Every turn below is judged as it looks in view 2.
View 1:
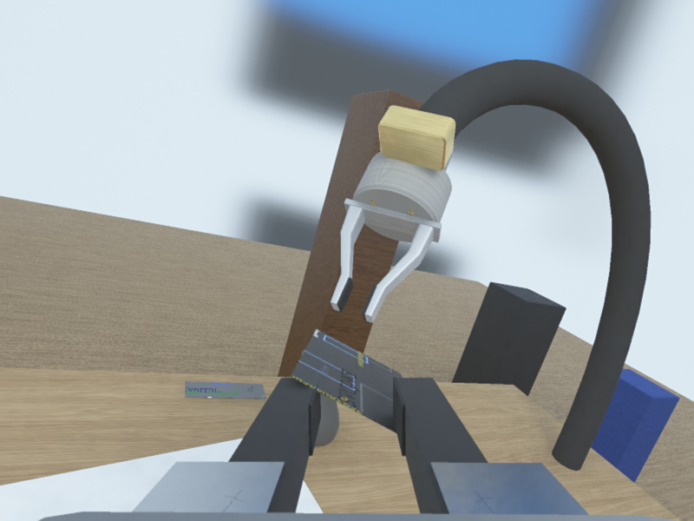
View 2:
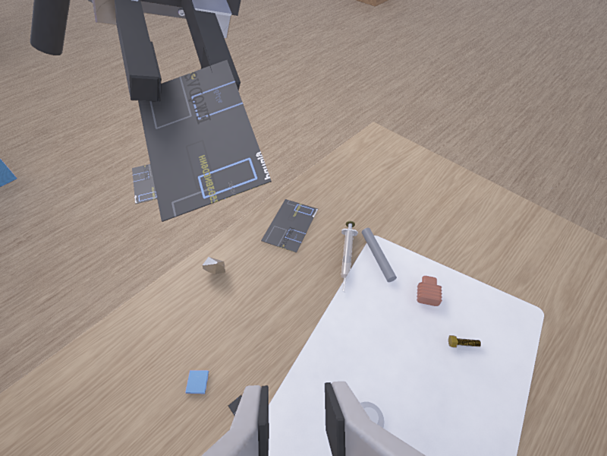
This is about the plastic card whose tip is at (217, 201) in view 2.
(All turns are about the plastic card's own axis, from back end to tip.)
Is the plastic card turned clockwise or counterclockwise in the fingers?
counterclockwise
